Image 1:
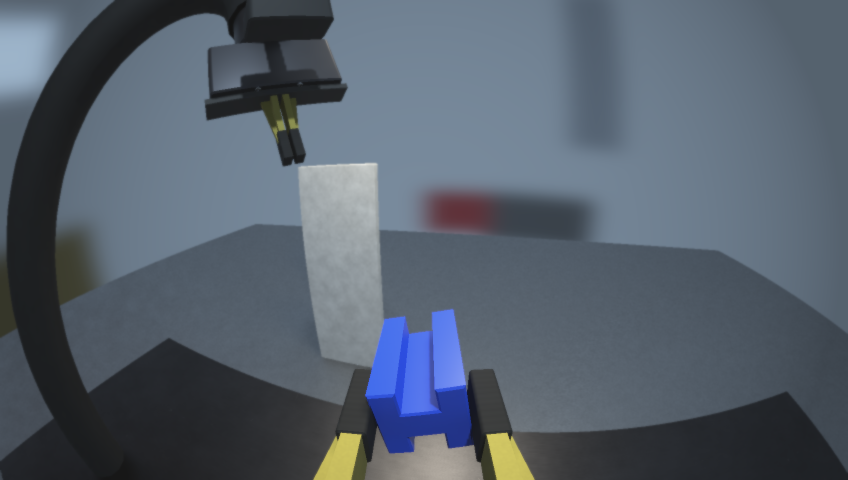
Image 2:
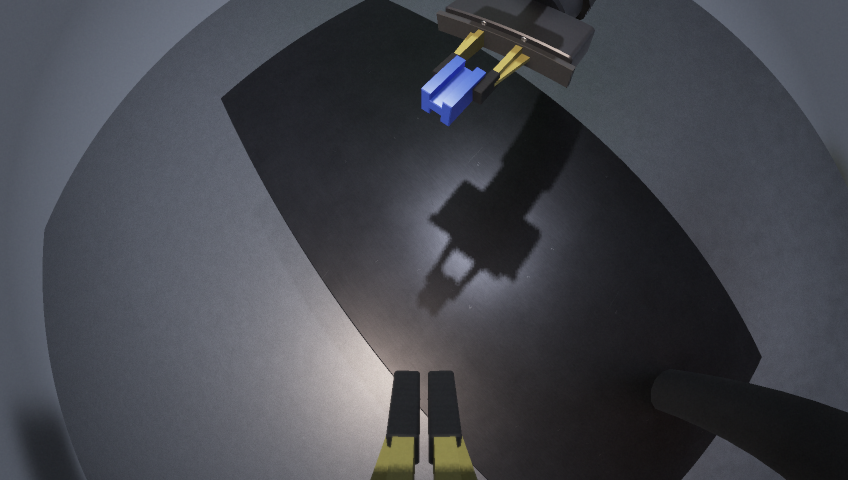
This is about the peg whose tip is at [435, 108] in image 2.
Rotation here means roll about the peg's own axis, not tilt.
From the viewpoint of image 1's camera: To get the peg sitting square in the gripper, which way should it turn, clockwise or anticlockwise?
clockwise
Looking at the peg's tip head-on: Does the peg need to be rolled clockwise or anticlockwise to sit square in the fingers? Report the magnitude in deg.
10 degrees anticlockwise
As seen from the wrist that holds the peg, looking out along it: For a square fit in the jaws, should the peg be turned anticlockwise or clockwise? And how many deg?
10 degrees clockwise
